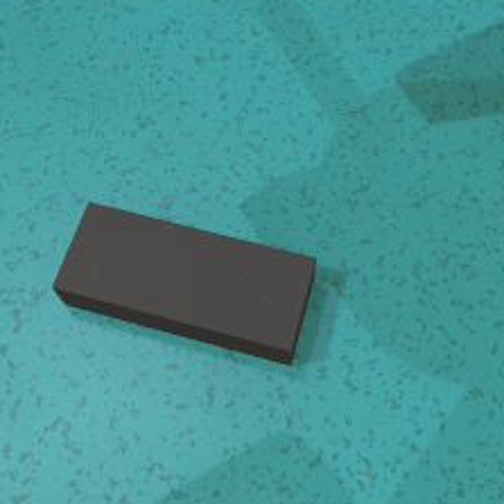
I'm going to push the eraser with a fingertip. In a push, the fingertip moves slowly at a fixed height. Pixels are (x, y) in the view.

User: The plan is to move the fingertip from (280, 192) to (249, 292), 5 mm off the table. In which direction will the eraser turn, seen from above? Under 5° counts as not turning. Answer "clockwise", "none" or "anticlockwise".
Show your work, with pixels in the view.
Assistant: In the view, it goes mostly down.
The center of mass is at (187, 282).
The push's line passes right of the center of mass.
Pushing down, right of the center of mass, turns it clockwise.
Answer: clockwise
